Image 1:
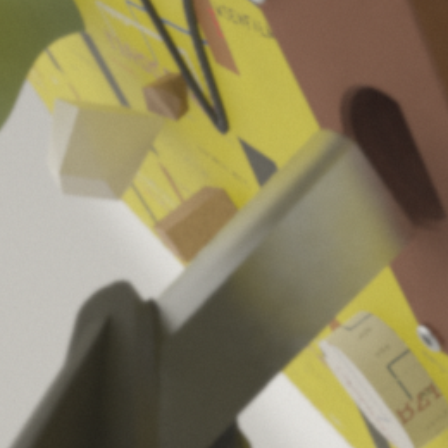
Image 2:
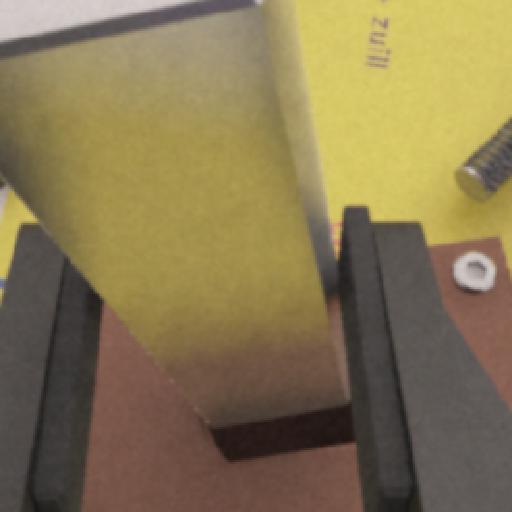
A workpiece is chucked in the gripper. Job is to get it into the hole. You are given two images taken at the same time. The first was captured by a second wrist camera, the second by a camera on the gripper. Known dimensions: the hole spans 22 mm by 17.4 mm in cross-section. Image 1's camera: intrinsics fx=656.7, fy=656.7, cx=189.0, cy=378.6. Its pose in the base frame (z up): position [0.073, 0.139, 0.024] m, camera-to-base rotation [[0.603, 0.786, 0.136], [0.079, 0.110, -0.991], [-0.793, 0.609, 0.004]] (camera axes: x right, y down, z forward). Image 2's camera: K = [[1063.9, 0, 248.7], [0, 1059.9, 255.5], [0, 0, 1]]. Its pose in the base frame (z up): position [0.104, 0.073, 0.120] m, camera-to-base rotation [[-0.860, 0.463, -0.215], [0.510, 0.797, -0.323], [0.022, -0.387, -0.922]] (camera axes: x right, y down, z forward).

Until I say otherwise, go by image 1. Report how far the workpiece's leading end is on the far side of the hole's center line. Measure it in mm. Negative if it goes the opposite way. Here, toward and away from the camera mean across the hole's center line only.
3.9

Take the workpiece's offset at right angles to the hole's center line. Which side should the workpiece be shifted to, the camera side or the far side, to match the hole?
The camera side, 3.9 mm.
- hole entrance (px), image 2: (288, 403)
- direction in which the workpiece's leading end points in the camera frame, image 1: [0.70, -0.72, -0.07]
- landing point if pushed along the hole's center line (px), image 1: (385, 168)
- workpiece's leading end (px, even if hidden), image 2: (272, 372)

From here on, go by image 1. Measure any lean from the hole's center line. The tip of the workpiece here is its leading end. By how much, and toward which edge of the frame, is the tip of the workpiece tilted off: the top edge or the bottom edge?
8.6° toward the top edge

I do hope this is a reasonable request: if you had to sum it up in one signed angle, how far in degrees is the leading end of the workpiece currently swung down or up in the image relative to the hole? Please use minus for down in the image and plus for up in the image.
+8.6°
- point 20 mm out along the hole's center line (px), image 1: (282, 247)

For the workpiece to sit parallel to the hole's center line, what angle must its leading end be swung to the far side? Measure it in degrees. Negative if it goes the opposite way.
3.4
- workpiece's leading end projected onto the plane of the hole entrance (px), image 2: (271, 379)
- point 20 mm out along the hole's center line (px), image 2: (298, 357)
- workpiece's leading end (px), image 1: (367, 182)
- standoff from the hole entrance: 3.3 mm
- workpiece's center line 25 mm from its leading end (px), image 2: (246, 315)
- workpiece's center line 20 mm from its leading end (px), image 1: (272, 280)
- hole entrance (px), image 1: (394, 161)
